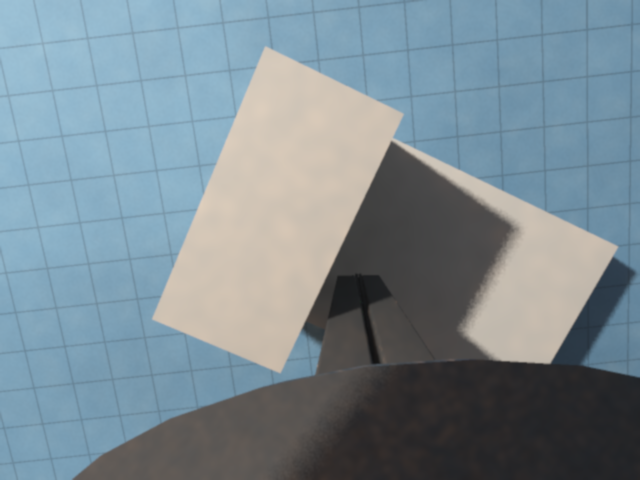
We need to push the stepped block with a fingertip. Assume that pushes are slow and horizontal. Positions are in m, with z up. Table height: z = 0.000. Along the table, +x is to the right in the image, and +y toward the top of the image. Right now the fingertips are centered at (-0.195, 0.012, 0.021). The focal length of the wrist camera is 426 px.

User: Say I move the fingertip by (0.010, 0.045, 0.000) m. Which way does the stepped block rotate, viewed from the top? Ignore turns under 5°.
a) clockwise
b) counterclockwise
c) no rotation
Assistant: c
